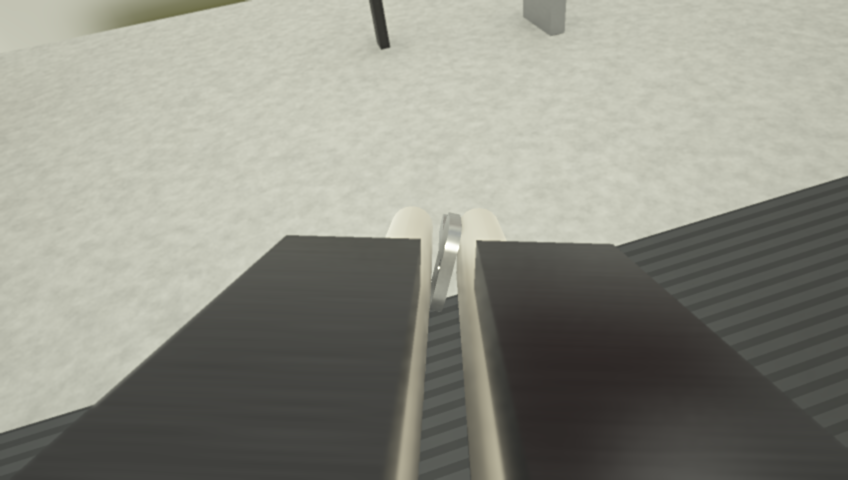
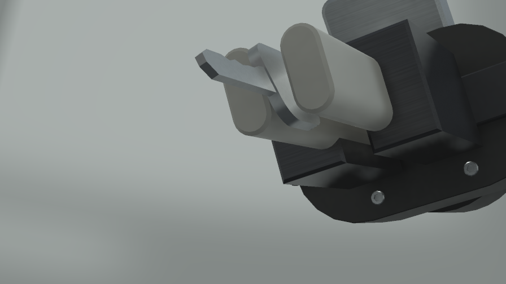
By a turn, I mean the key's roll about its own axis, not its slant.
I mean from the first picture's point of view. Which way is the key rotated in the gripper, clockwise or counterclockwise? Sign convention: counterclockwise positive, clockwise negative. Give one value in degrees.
-12

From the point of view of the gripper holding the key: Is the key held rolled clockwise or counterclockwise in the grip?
Clockwise

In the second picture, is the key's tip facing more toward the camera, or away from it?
Toward

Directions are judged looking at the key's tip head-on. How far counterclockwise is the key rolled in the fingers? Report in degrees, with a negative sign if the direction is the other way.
12
